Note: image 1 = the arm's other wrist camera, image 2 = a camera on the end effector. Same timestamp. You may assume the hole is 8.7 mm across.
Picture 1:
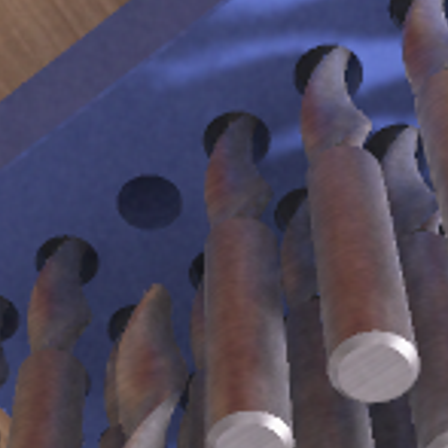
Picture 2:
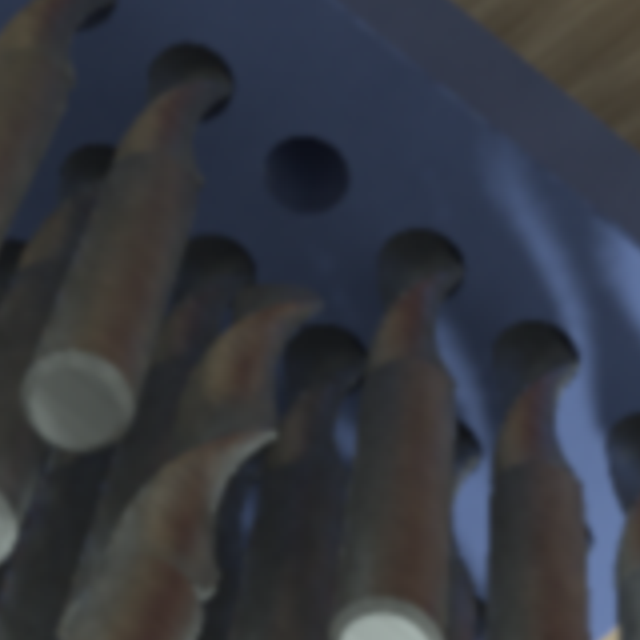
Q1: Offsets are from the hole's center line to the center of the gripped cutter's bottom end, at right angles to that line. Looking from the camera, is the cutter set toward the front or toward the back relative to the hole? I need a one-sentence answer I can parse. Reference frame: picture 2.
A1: It is set toward the back.
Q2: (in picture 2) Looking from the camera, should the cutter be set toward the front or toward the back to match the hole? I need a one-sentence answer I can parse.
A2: It should be set toward the front.
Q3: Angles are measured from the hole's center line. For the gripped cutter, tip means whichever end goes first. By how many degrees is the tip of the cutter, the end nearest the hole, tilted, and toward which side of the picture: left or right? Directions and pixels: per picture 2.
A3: 6.2° to the right
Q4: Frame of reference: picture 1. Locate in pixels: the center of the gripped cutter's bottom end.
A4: (156, 309)
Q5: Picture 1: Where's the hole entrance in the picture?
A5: (149, 203)
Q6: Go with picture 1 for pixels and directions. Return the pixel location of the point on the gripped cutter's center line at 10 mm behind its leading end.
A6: (152, 368)
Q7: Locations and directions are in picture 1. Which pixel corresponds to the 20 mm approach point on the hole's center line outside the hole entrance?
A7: (145, 291)
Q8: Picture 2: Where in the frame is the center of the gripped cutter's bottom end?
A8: (278, 302)
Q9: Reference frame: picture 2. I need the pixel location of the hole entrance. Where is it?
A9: (306, 175)
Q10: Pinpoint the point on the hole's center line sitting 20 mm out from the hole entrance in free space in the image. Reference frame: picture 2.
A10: (285, 272)
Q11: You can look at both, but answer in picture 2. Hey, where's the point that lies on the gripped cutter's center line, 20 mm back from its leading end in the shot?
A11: (225, 421)
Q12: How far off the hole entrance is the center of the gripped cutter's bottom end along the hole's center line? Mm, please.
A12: 23.0 mm
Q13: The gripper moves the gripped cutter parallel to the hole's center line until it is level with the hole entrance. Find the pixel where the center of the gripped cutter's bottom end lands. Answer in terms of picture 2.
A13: (302, 188)
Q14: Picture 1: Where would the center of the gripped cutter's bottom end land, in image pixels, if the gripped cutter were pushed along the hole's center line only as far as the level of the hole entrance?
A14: (160, 206)
